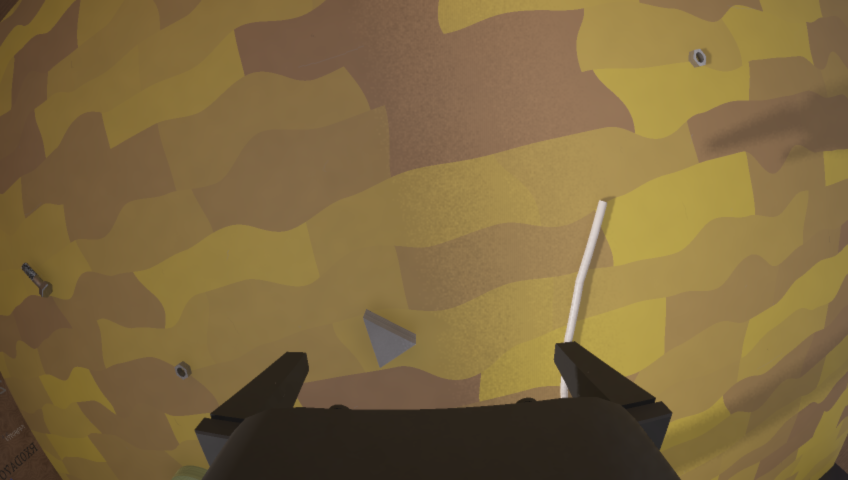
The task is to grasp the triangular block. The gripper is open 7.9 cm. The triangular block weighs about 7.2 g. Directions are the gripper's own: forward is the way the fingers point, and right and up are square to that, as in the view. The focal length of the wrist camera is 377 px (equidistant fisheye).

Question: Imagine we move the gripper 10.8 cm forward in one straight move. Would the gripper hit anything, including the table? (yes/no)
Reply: no

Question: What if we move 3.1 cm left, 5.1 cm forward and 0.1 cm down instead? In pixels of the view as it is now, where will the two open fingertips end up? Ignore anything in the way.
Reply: (275, 307) and (447, 304)

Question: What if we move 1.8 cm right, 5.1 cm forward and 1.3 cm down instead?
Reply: (381, 331) and (553, 322)

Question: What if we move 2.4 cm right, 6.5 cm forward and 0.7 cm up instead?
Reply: (395, 279) and (559, 272)

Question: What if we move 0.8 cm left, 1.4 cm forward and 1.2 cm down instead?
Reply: (302, 371) and (518, 366)

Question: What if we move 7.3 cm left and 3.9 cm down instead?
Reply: (168, 427) and (342, 450)

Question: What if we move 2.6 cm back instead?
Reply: (281, 408) and (584, 397)

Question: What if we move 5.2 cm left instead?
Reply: (180, 351) and (392, 361)
